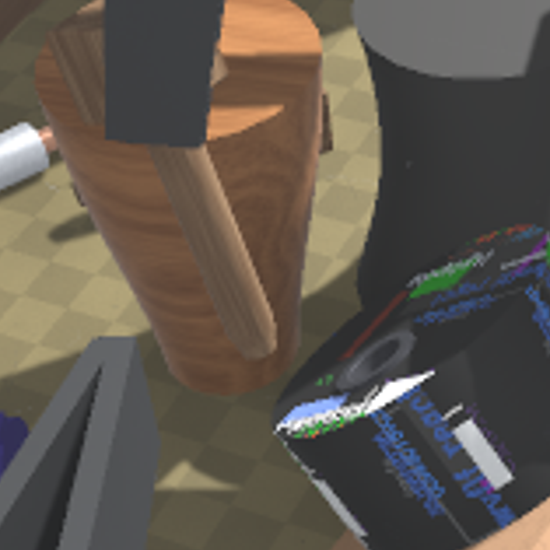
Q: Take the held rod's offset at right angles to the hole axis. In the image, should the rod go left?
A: No
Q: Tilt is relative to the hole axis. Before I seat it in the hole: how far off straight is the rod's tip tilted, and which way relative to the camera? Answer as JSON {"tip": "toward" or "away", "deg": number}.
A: {"tip": "away", "deg": 16}
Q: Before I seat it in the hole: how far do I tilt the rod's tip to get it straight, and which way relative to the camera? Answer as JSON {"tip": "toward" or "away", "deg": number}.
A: {"tip": "toward", "deg": 16}
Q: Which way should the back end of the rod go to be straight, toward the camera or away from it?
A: Away from the camera, by 16°.
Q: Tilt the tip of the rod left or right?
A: Right
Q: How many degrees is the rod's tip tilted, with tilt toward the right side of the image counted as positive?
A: -14°
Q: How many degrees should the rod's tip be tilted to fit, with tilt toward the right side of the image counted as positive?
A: 14°
